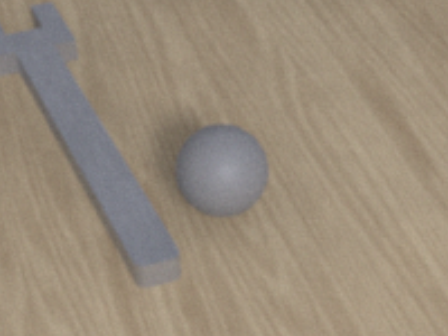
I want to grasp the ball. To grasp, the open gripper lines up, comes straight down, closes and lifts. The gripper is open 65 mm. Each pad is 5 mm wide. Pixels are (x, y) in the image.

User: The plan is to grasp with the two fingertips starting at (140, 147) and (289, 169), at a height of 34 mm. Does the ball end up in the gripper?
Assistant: No
